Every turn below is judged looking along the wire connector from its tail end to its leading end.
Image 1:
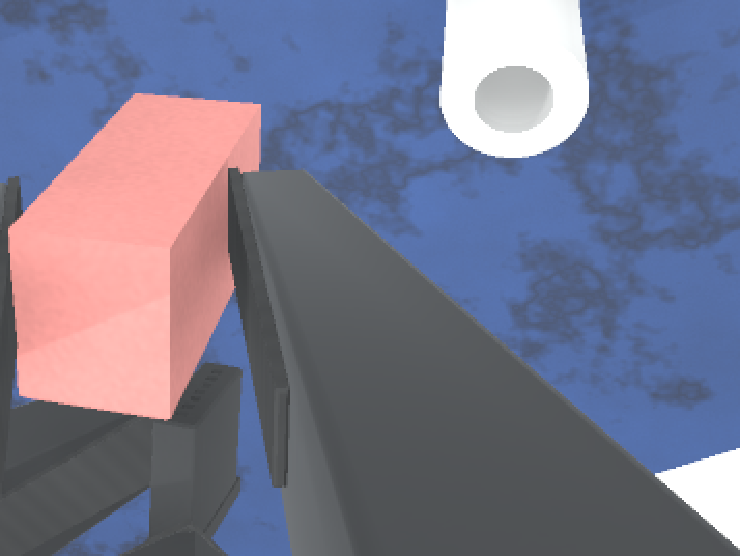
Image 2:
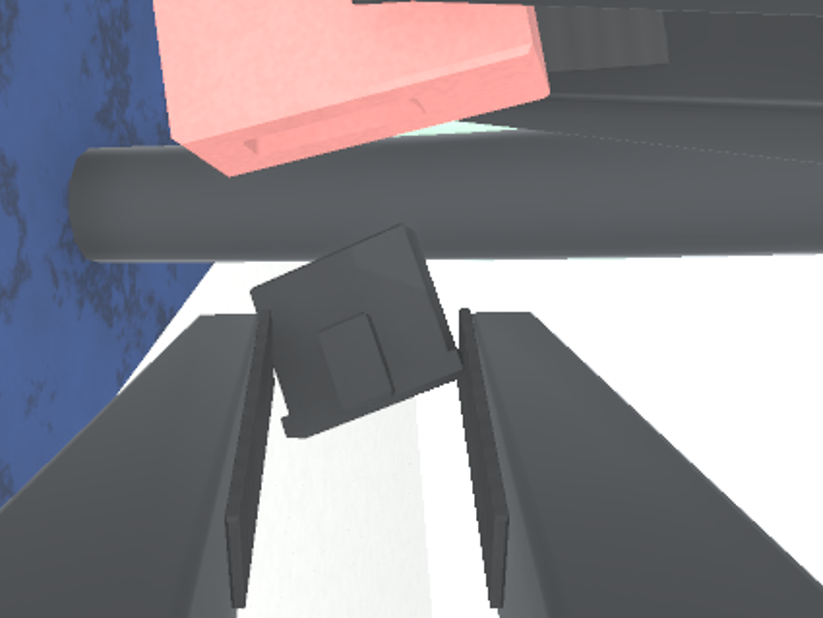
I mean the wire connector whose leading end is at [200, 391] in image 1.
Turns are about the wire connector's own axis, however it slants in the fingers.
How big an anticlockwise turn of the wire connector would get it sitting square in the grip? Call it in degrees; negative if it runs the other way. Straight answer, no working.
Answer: -20
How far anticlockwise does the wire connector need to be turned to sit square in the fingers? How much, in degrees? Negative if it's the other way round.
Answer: -20
